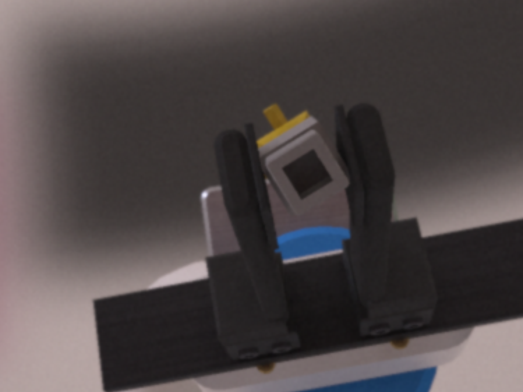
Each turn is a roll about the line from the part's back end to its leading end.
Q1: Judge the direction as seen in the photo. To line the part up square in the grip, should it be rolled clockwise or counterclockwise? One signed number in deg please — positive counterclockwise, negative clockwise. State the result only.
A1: -20.3
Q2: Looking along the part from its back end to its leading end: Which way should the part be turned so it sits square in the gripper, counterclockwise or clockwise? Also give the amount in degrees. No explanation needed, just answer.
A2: counterclockwise, 20.3°
